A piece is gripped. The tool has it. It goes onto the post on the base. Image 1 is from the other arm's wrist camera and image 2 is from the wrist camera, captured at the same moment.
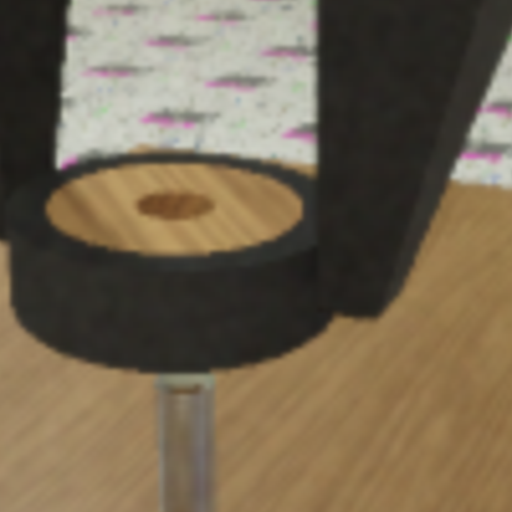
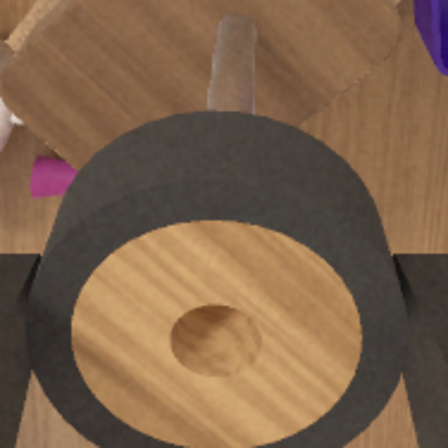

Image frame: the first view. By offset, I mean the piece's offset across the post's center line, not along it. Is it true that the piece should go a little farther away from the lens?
Yes
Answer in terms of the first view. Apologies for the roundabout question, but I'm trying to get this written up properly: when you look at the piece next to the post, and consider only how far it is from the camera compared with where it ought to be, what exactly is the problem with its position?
It's too close to the camera
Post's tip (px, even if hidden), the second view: (225, 185)
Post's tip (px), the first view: (184, 375)
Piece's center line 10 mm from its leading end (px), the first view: (175, 233)
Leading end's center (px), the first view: (175, 302)
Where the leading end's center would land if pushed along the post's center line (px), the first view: (177, 379)
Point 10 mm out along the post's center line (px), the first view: (182, 310)
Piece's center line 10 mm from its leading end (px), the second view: (216, 313)
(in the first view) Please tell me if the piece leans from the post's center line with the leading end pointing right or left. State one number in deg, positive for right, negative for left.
-2
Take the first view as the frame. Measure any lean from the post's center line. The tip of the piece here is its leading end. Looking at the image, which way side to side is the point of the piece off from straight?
Left
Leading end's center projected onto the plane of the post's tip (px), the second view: (222, 194)
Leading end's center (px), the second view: (218, 251)
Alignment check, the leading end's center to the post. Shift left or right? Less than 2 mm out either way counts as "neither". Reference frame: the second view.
neither
